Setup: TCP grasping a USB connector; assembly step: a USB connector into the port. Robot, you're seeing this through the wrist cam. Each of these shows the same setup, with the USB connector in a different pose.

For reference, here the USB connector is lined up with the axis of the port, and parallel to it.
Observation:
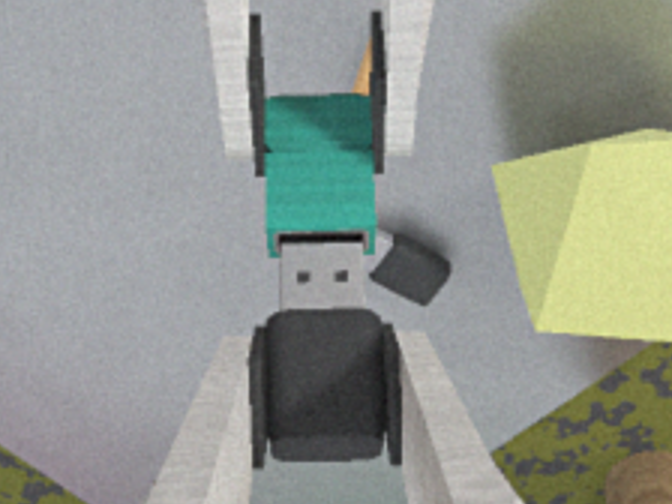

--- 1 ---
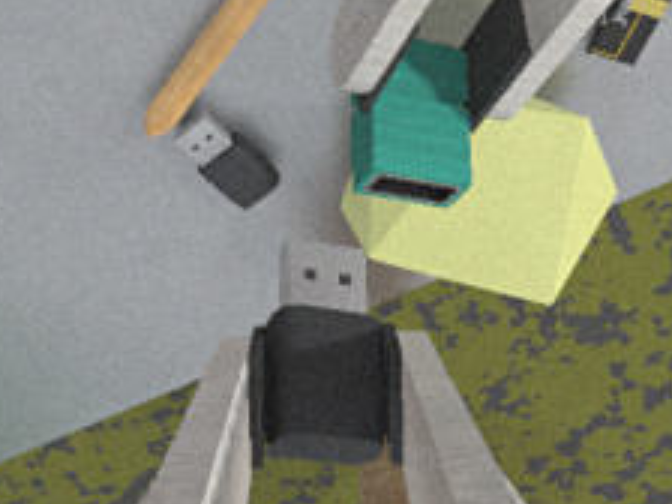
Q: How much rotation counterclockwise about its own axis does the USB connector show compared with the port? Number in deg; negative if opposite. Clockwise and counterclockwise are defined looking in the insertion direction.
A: 1

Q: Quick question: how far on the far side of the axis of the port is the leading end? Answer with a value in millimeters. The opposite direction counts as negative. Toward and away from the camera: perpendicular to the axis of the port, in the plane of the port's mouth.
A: -0.9

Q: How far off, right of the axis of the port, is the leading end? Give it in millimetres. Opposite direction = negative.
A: -13.5

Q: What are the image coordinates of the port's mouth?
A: (412, 189)

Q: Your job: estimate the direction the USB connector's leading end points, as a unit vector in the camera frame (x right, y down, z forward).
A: [-0.02, -0.89, 0.46]

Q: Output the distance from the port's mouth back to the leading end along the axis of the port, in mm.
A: 10.0 mm

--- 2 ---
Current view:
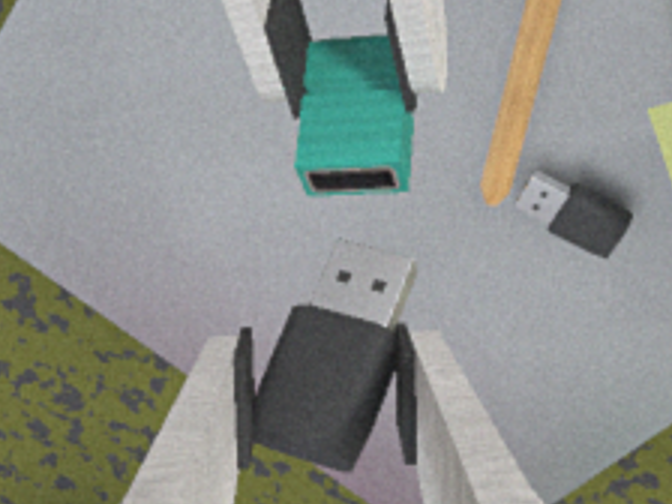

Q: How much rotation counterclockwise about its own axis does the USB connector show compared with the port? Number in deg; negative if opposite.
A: -2

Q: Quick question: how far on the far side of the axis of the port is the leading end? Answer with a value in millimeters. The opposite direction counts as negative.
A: -2.0

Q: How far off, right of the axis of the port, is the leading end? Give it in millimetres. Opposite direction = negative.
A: 4.7

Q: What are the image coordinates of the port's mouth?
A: (352, 179)

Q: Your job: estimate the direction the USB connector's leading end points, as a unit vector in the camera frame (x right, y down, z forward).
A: [0.36, -0.87, 0.34]

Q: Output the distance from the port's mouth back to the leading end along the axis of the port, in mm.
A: 13.3 mm

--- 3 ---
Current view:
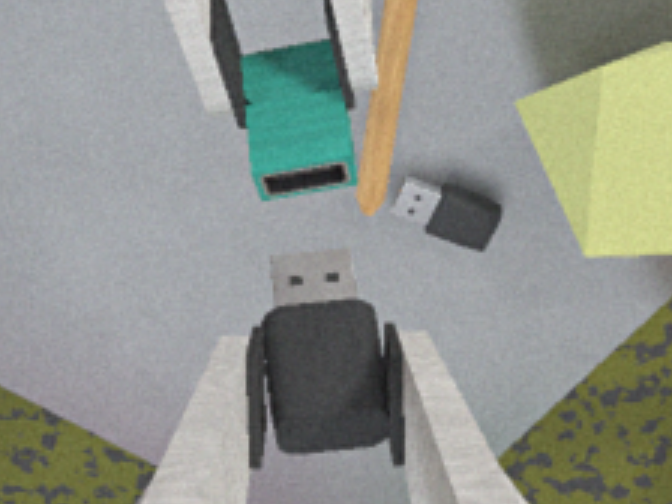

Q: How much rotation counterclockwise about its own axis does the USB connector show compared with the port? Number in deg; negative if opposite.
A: -9

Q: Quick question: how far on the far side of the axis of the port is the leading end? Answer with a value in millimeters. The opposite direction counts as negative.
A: -4.1

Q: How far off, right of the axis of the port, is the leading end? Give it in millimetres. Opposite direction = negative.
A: -0.5

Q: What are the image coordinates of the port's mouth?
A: (305, 179)

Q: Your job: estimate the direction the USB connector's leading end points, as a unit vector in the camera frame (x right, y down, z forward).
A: [-0.10, -0.76, 0.64]

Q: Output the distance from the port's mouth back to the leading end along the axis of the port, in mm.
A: 17.2 mm

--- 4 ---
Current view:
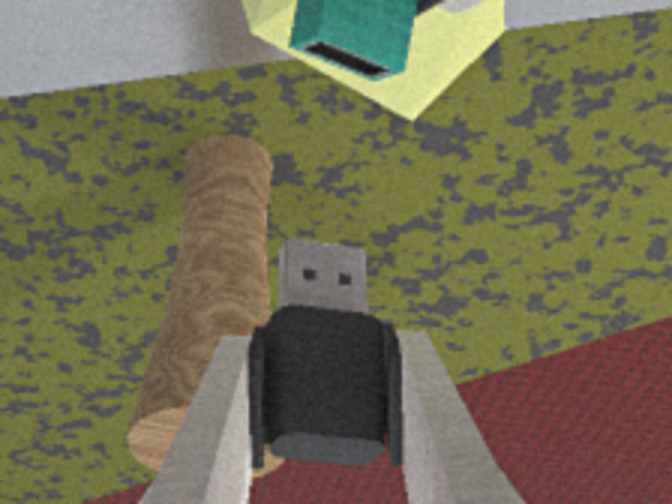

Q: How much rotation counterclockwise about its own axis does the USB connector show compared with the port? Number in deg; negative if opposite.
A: 17

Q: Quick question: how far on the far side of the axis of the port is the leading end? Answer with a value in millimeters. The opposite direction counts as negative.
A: -0.5

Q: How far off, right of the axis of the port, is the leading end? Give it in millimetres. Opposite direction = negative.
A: 1.5

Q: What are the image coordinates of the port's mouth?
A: (346, 59)

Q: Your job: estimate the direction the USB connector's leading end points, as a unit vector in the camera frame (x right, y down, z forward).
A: [-0.02, -0.89, 0.46]

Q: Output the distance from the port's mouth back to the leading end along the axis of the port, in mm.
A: 29.4 mm

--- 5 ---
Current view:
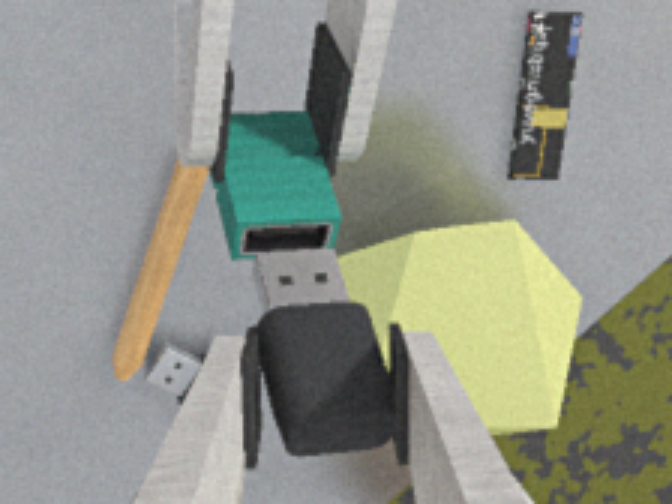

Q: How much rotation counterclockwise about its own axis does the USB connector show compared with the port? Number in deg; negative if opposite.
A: 0

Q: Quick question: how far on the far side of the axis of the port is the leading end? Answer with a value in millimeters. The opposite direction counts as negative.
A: 0.0

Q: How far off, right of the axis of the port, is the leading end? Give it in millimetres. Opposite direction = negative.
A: 0.1

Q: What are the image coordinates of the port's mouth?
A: (286, 238)

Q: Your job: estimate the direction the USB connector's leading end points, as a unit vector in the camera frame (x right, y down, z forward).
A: [-0.23, -0.78, 0.59]

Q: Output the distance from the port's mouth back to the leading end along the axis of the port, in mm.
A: 4.2 mm

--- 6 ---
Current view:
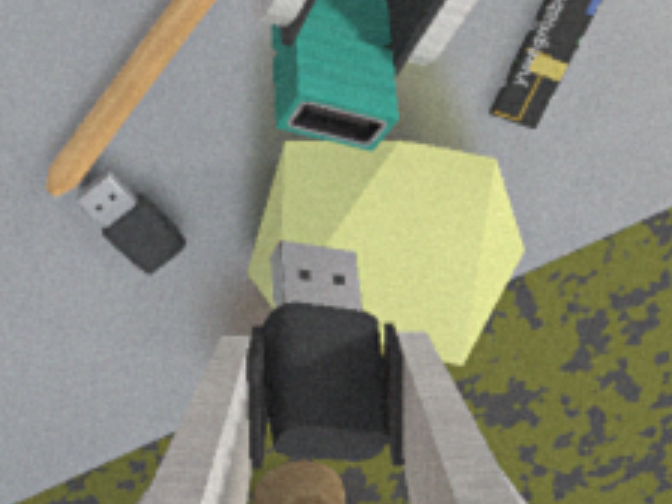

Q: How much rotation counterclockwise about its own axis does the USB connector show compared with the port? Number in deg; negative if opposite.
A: 4

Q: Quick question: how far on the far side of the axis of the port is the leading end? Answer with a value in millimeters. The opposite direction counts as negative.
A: 10.9

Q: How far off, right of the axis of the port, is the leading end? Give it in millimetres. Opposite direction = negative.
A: -4.7

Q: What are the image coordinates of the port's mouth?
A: (337, 123)

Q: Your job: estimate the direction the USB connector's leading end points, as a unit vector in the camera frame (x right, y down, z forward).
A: [-0.08, -0.85, 0.52]

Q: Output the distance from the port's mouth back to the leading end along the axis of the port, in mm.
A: 15.0 mm

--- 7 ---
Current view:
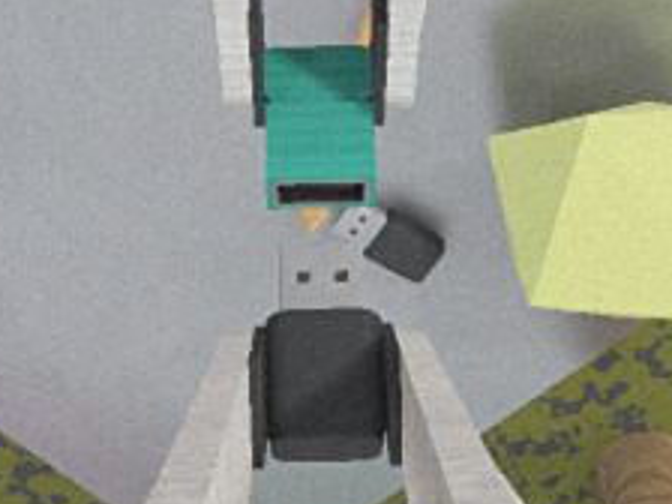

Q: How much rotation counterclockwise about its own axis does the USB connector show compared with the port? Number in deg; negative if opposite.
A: 1

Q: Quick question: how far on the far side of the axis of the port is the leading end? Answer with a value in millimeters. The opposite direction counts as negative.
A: 5.1

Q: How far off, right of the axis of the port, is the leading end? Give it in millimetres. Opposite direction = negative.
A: -0.1

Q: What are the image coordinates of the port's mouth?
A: (320, 192)

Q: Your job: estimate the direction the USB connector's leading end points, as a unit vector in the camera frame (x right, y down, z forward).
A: [-0.02, -0.89, 0.46]

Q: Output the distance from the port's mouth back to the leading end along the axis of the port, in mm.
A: 6.6 mm
